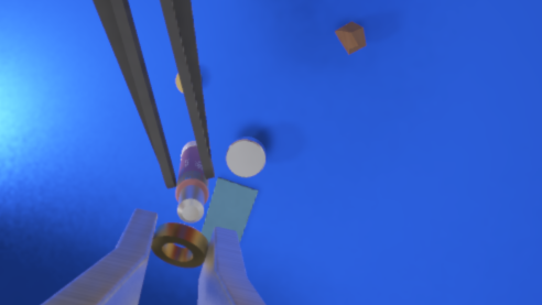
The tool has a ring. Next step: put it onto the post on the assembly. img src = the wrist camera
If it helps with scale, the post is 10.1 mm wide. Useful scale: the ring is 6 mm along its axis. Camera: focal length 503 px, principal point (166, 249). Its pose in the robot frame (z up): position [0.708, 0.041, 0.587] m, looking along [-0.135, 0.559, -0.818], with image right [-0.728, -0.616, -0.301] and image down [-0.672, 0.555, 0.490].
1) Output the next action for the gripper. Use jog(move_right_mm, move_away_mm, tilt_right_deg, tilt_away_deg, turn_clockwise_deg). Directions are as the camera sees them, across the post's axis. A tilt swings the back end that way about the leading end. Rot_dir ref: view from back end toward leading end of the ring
jog(2.1, -3.9, 11, -30, 0)
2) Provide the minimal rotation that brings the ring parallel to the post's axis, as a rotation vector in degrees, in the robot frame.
[30, 8, 6]
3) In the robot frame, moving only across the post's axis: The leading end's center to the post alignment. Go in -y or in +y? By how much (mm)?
4.3 mm -y
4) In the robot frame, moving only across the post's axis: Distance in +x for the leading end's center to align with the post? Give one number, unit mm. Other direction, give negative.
+0.7
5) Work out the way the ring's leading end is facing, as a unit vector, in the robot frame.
[0.27, -0.36, -0.89]
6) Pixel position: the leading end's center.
(182, 238)
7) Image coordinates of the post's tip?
(190, 213)
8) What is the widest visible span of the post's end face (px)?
17
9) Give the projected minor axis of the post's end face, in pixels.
15
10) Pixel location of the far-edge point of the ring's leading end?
(183, 253)
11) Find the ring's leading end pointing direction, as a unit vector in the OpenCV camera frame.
[0.29, -0.82, 0.50]
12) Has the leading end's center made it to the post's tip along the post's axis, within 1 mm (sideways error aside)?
no
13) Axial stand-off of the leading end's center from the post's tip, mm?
14.2 mm
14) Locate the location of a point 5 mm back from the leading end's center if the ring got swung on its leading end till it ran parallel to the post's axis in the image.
(181, 245)
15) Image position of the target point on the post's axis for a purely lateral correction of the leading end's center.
(188, 229)
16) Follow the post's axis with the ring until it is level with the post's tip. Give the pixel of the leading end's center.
(184, 221)
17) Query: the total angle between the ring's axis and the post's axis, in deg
31.8
